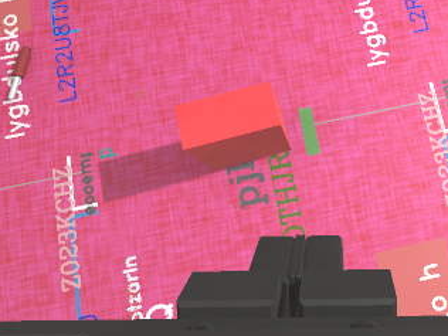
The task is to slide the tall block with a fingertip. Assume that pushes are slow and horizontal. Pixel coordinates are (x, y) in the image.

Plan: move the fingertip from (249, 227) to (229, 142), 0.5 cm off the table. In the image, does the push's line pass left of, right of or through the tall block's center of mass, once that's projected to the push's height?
Left of it

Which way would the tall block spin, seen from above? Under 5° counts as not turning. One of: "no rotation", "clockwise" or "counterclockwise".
clockwise
